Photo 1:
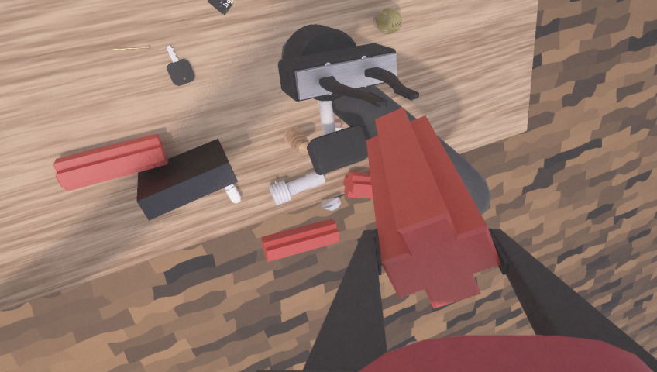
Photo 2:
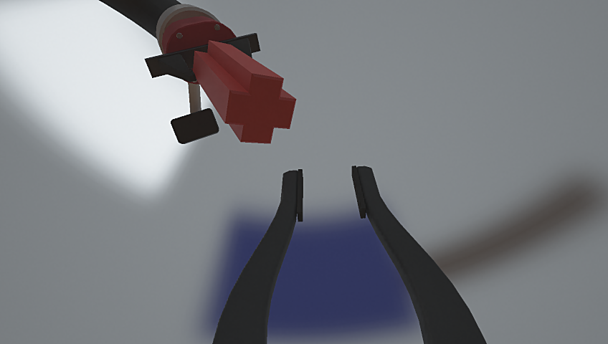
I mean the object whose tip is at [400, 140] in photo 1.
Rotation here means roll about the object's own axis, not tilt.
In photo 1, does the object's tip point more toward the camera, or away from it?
away

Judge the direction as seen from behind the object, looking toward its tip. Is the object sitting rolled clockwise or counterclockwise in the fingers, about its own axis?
counterclockwise

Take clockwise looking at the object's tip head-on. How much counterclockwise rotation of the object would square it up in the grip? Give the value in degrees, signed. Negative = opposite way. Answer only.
23

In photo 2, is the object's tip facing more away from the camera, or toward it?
toward

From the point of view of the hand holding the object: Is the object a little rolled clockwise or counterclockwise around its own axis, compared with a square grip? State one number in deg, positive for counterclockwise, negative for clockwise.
23

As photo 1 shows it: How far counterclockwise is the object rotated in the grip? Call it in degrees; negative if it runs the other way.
23
